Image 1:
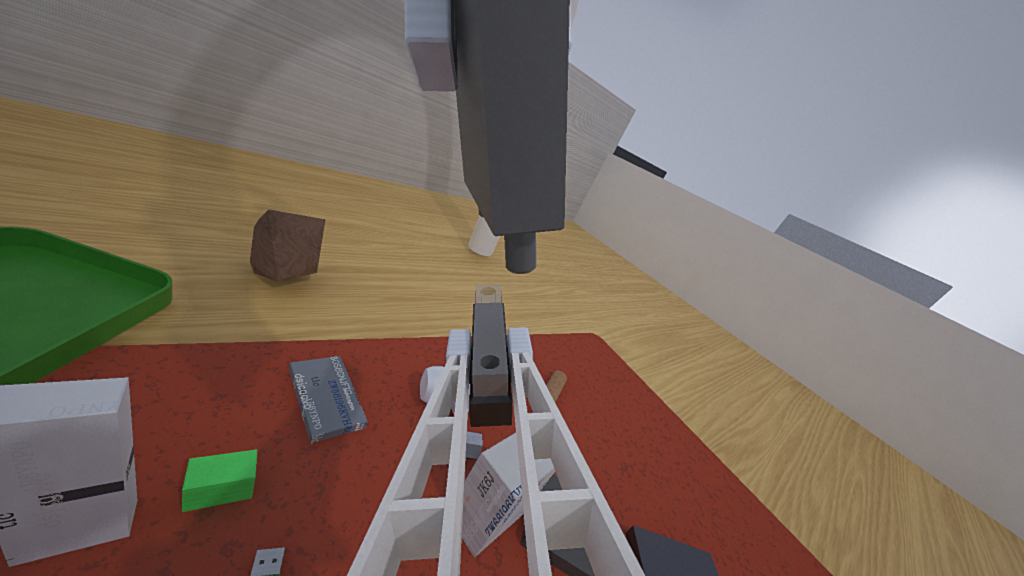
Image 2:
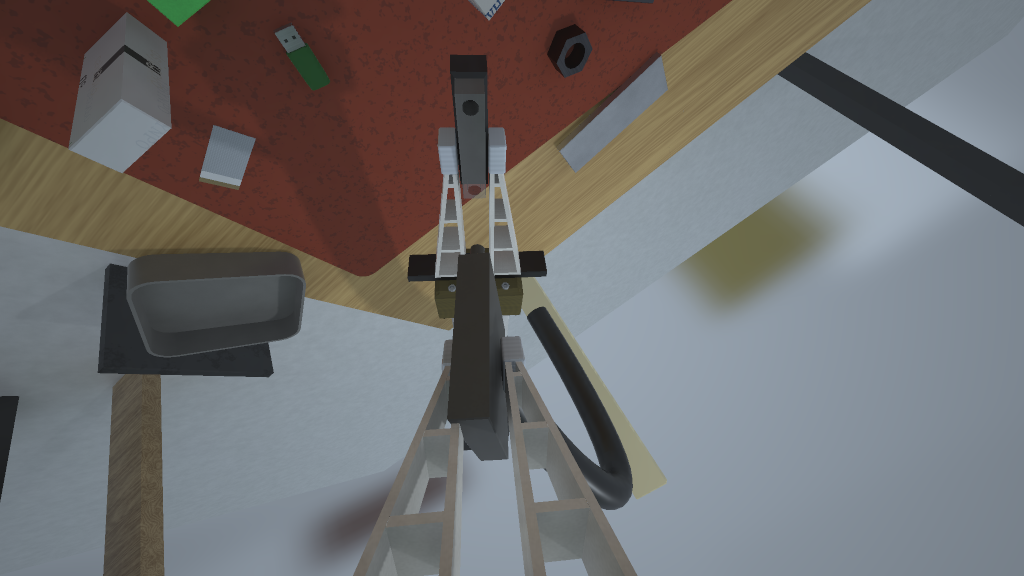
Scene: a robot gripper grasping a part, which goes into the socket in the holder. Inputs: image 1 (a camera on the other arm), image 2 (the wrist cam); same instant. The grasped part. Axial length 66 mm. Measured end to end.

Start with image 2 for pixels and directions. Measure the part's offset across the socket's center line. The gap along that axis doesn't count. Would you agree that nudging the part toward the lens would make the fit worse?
No
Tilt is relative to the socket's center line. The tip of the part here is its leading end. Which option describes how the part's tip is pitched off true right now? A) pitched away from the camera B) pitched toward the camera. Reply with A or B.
A
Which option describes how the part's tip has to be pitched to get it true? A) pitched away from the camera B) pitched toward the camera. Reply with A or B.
B
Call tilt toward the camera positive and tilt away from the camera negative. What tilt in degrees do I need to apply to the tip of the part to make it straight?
+6.8°
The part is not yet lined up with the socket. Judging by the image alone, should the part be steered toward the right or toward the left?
Toward the left
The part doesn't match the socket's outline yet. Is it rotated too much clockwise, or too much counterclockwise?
It's rotated too much counterclockwise.
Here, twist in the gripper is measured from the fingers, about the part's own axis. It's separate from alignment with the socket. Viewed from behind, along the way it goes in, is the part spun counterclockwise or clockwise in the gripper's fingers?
counterclockwise
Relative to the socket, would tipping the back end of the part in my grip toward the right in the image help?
Yes
